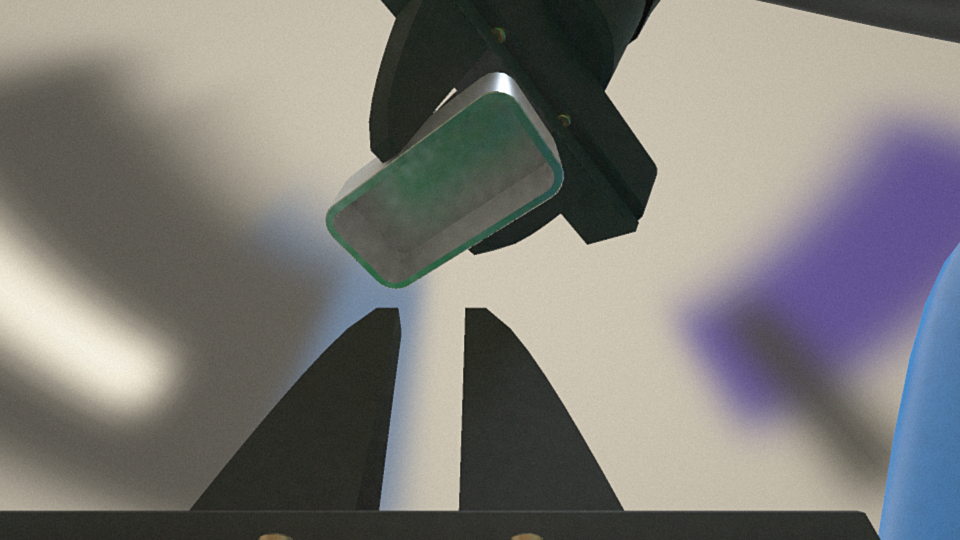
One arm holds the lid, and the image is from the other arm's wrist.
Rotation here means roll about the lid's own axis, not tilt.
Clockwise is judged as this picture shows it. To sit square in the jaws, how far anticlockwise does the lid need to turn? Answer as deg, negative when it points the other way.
4
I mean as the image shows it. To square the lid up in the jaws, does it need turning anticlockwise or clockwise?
anticlockwise
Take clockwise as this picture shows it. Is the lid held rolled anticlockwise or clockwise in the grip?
clockwise
